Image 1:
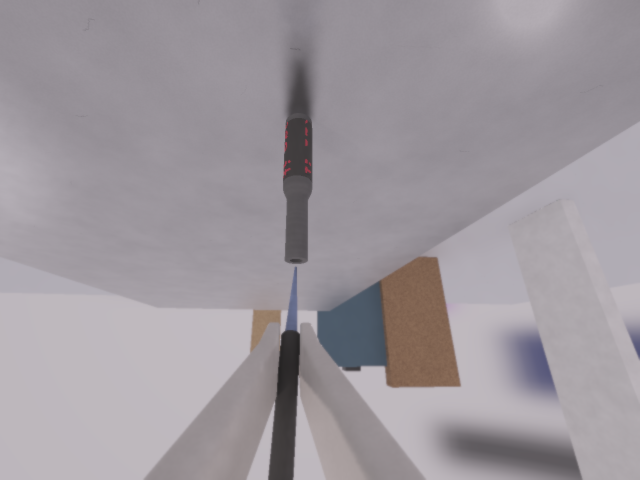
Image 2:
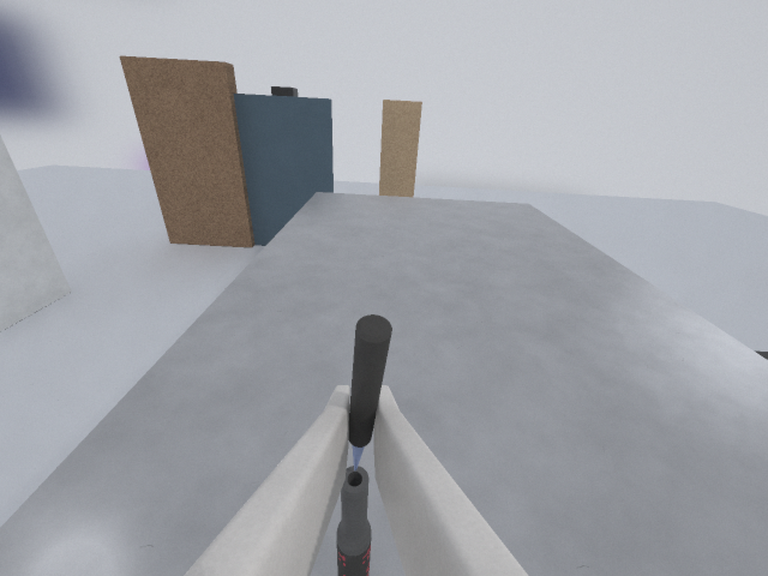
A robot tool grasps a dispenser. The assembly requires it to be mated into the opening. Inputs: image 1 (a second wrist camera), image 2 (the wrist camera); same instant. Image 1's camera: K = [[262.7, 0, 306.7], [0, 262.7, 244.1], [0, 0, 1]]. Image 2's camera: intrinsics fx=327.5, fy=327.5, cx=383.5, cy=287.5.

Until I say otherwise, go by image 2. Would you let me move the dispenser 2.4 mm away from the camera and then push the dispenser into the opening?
Not yet. That move goes the wrong way. Swing the dispenser's tail end 2° left and 15° away from the camera, pivoting on its tip. Move the dispenser 2.4 mm toward the camera. Then push it straight in.
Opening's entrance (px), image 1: [296, 260]
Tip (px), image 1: [295, 267]
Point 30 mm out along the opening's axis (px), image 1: [295, 321]
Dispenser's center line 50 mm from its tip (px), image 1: [288, 373]
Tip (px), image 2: [355, 469]
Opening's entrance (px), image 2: [354, 478]
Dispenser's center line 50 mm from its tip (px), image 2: [362, 414]
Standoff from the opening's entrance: 2.7 mm
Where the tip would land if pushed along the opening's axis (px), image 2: [355, 473]
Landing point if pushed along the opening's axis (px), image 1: [295, 262]
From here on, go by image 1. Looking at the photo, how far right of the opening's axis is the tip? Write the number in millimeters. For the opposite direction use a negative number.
-0.2
